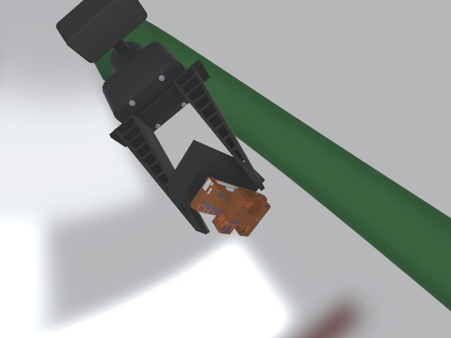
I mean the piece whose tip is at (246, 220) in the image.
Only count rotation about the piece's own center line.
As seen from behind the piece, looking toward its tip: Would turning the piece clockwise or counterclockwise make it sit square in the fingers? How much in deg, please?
Counterclockwise, 20°

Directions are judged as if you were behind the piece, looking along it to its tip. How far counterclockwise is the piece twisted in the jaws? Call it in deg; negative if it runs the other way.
-20
